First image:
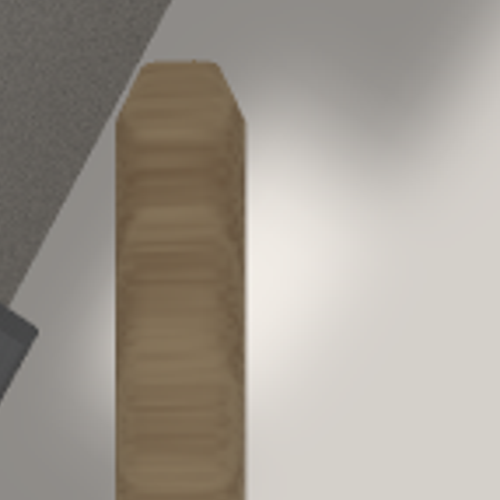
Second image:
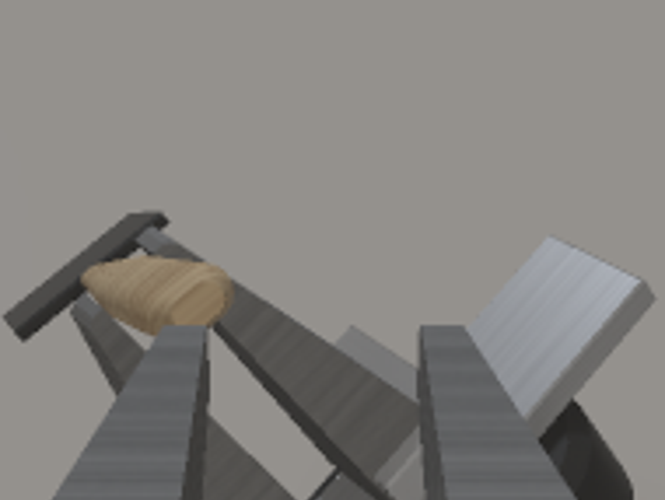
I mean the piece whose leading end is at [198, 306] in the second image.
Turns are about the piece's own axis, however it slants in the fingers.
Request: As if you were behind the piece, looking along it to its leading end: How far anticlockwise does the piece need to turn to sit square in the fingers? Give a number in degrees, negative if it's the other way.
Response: -7
